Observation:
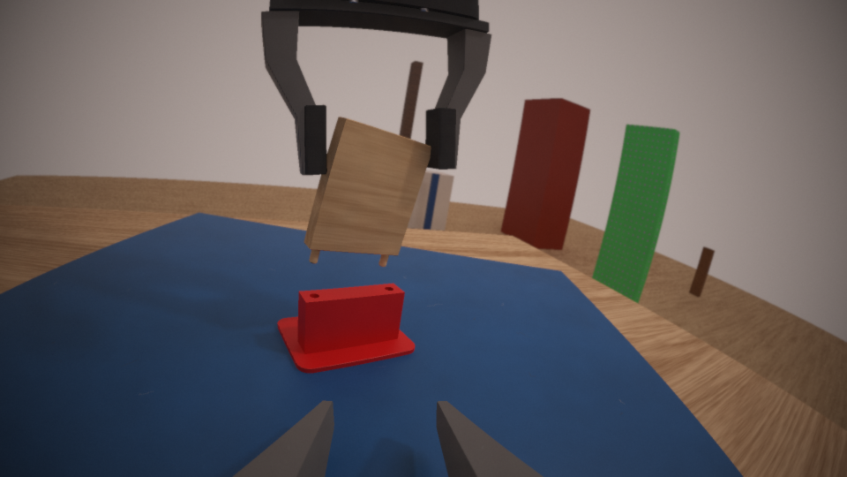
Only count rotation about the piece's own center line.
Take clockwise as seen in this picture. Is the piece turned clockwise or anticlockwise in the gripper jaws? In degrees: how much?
Anticlockwise, 14°
